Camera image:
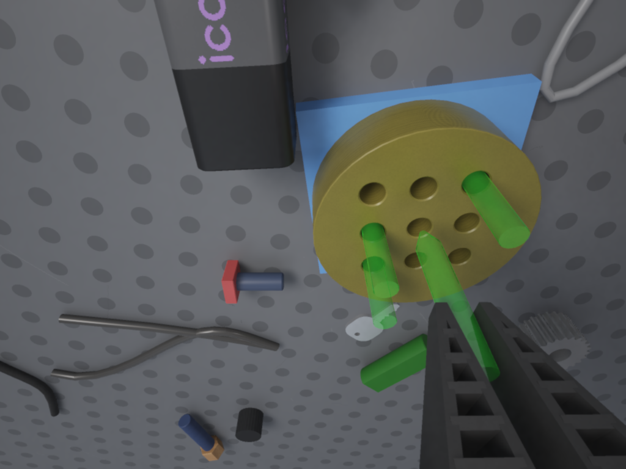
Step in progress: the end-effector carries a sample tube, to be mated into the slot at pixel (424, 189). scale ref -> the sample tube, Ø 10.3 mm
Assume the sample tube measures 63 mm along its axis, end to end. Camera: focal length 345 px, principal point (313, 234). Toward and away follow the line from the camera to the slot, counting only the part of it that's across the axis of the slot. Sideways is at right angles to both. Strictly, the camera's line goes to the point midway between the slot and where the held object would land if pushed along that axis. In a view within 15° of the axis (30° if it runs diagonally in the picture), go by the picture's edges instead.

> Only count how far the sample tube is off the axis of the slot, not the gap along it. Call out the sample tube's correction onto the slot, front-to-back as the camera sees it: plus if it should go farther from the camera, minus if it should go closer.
-10.7 mm

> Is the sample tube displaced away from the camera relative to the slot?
Yes

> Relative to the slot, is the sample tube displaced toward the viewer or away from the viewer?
Away from the viewer

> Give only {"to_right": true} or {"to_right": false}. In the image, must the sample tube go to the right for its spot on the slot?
{"to_right": true}

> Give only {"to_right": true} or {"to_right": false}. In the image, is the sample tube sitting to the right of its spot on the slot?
{"to_right": false}
